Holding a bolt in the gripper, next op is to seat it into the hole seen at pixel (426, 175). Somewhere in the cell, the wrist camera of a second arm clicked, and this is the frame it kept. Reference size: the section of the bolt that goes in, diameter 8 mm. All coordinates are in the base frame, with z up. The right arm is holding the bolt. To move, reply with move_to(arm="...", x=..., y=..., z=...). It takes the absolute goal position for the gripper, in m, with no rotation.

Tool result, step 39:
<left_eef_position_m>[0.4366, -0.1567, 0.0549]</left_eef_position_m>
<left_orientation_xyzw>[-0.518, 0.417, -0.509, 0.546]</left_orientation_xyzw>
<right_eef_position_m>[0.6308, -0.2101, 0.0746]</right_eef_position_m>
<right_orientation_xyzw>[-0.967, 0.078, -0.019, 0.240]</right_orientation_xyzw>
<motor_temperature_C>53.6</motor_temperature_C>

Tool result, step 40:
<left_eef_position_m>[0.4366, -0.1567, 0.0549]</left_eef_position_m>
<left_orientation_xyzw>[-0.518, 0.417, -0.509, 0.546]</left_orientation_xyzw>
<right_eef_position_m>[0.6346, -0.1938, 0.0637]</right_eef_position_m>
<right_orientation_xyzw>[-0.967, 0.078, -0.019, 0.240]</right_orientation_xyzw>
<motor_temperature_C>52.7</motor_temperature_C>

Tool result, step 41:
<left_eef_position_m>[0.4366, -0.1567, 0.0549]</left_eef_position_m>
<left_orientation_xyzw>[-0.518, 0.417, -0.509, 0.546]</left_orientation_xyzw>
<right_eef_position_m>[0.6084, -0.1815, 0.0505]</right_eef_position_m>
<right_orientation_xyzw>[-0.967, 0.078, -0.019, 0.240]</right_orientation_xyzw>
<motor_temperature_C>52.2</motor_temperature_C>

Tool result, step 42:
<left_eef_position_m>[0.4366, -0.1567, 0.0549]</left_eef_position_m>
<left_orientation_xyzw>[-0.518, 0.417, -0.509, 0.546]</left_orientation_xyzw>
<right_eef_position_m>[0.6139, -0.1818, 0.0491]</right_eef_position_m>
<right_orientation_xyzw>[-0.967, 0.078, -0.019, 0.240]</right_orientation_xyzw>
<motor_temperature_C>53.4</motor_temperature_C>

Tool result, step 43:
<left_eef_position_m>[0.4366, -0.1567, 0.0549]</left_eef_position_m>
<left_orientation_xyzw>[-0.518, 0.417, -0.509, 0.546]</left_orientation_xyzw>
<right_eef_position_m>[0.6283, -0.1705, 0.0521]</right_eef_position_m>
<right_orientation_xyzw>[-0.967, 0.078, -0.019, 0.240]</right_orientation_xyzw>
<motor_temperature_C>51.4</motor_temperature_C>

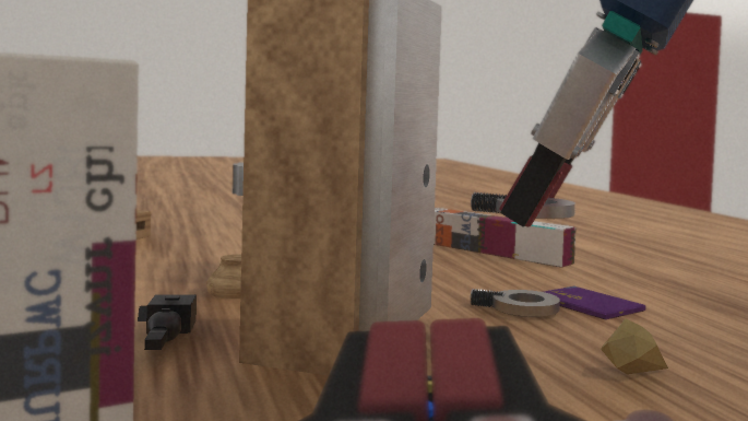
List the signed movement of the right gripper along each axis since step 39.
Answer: [-0.0025, 0.0396, -0.0225]
